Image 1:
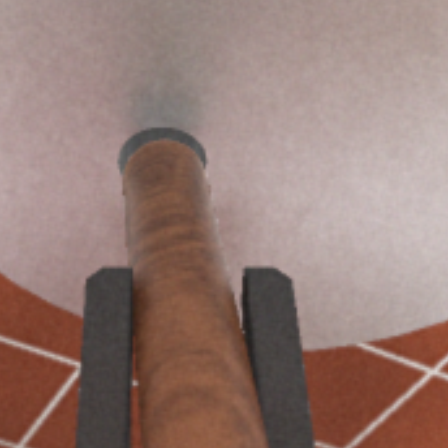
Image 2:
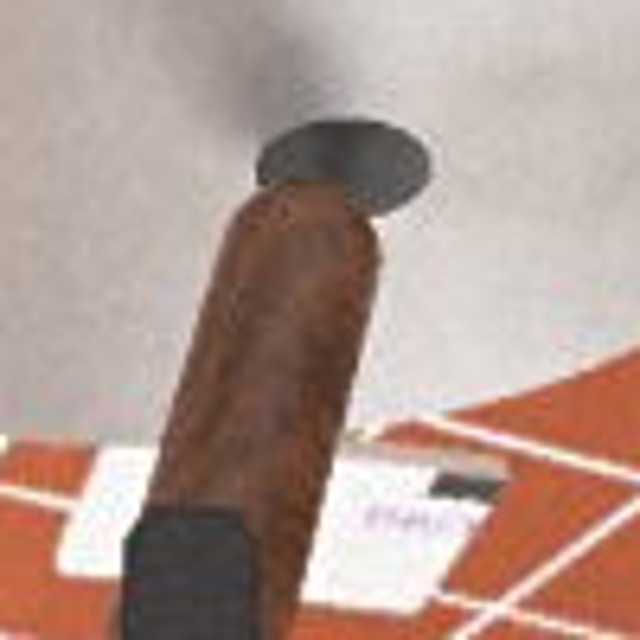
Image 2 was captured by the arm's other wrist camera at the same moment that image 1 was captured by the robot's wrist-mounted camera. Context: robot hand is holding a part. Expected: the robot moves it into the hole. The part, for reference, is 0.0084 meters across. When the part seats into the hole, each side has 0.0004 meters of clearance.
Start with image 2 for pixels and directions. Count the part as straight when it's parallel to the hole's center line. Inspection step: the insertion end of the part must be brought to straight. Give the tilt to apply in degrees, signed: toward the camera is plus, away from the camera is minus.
4°
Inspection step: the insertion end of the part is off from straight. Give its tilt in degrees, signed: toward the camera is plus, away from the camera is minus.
-4°
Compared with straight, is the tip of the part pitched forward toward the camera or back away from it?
The tip is pitched back away from the camera.
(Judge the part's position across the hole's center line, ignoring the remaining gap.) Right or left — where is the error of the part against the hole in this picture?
Left
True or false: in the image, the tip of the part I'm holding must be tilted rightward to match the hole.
False
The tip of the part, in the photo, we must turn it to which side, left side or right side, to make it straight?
left
